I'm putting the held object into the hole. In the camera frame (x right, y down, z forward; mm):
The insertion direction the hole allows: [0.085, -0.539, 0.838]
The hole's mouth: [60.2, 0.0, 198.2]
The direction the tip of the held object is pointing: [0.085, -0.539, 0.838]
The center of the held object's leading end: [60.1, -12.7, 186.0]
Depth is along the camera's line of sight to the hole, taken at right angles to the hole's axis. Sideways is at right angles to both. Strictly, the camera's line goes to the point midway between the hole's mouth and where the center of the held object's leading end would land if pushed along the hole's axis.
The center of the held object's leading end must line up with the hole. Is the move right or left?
left
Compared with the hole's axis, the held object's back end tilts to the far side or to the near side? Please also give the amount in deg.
0°
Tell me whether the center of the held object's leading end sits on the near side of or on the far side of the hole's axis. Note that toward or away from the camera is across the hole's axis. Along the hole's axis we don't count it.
near side
